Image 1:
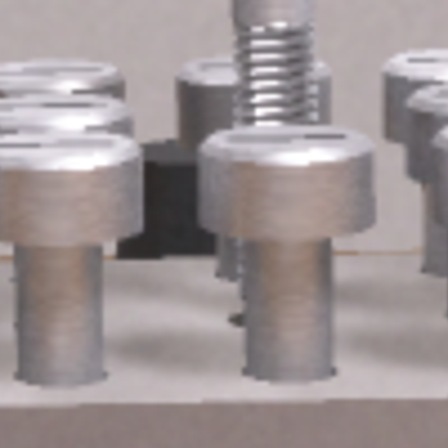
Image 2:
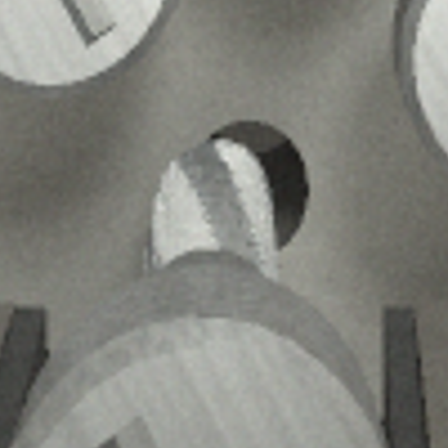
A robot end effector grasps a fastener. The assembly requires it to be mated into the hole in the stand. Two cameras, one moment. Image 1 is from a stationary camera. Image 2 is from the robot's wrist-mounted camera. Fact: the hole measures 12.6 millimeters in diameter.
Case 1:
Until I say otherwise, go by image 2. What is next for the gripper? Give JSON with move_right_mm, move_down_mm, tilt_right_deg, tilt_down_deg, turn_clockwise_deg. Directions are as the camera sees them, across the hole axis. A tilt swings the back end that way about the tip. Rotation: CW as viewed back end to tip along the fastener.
{"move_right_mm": 3.3, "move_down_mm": -0.7, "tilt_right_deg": -2, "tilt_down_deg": 1, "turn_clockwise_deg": 0}
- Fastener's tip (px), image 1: (279, 295)
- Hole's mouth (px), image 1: (272, 319)
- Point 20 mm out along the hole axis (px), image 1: (270, 181)
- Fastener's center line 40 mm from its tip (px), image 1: (274, 18)
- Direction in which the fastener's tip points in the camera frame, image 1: [0.06, 0.98, 0.19]
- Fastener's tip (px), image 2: (214, 205)
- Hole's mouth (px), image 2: (247, 190)
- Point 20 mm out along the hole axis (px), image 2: (242, 247)
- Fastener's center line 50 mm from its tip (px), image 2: (204, 384)
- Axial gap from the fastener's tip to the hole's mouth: 2.8 mm
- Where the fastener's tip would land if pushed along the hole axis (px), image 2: (215, 198)
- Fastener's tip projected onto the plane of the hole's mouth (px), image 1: (279, 314)

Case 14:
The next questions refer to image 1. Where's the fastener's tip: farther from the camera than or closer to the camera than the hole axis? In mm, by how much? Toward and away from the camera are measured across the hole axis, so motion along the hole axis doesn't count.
Farther, 3.2 mm

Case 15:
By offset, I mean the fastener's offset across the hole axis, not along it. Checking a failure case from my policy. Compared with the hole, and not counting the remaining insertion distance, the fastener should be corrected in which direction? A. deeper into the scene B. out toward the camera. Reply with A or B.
B
